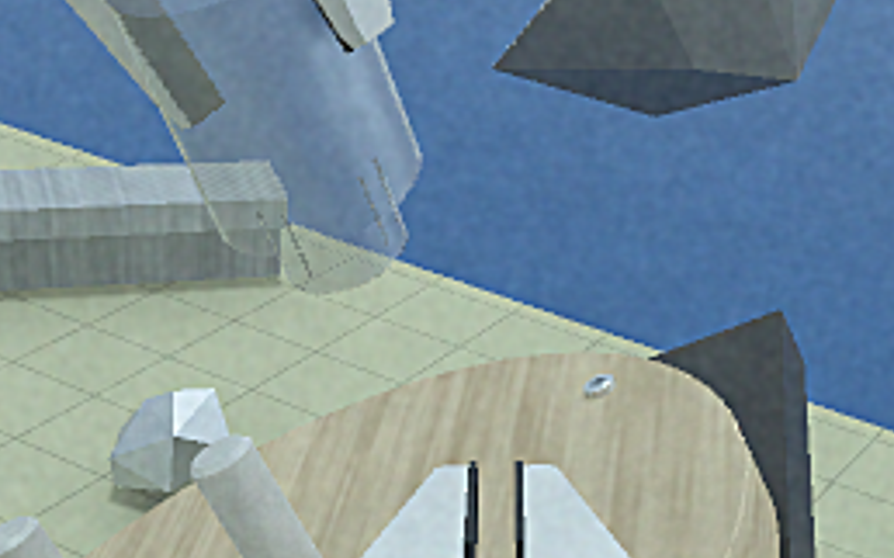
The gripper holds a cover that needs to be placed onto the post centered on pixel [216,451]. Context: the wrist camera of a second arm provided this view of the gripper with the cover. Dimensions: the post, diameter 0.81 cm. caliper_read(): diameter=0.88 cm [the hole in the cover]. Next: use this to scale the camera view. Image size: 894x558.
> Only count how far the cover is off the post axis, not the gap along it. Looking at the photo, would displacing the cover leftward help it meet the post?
Yes

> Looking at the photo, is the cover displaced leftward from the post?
No

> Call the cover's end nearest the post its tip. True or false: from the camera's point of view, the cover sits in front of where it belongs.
True

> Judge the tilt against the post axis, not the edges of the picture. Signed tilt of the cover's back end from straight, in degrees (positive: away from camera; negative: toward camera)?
-15°

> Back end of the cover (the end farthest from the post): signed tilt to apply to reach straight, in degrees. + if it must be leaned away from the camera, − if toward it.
15°

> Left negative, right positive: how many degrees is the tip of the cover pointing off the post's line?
-4°

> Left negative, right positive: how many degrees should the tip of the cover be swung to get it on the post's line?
4°
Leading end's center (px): (347, 255)
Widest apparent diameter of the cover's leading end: 127 px
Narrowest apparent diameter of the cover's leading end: 67 px
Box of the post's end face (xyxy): [192, 435, 241, 467]
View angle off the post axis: 70°
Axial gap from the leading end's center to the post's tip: 19 mm
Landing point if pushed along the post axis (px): (431, 409)
